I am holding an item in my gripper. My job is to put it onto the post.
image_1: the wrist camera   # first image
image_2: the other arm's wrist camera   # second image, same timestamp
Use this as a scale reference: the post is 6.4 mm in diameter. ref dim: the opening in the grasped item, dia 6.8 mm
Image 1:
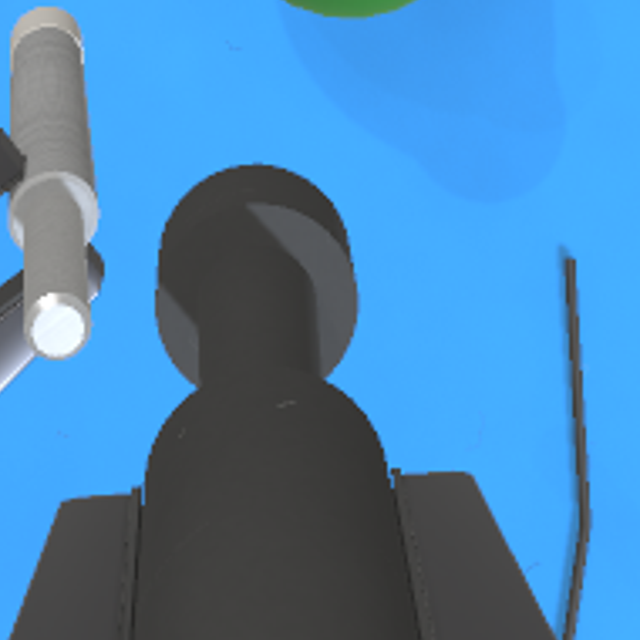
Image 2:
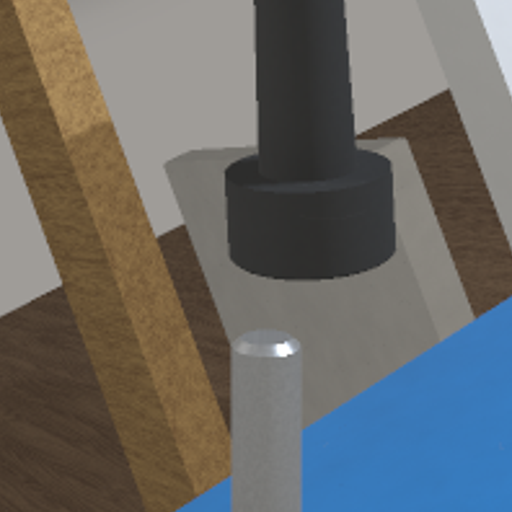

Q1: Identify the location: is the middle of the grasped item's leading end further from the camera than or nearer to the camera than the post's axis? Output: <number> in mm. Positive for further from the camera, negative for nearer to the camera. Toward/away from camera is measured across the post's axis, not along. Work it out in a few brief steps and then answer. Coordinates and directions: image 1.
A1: Image 1: leading end at x=254, y=258, post at x=58, y=330
Image 2: leading end at x=312, y=251, post at x=266, y=337
Let g be the gap along the axis, d the offset away from image 1's camera, and s the offset to the right in image 1
s ≈ 19.1 mm
In image 1 it looks -4.3 mm out along the axis: 0.44 g + 0.89 d - 0.11 s = -4.3
In image 2 it looks 8.7 mm out along the axis: 0.96 g - 0.13 d + 0.26 s = 8.7
Solving: g = 3.3 mm, d = -4.1 mm
Final answer: -4.1
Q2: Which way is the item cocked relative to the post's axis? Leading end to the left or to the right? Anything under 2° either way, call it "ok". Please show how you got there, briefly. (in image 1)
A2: Leading end at x=254, y=258
50 mm back along its center line: x=273, y=613
If it were straight, that would be at x=358, y=599
The difference has a component of 86.0 px to the left
At about 15.57 px/mm, that's 86.0 / 15.57 = 5.5 mm
Its back end leans asin(5.5 / 50) = 6° that way, so its leading end points to the right
Final answer: right
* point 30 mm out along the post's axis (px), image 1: x=65, y=519
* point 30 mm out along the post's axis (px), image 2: x=266, y=13
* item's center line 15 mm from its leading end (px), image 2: x=305, y=113
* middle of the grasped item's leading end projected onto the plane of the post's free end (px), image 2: x=312, y=283
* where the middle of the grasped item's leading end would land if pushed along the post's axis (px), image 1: x=249, y=242
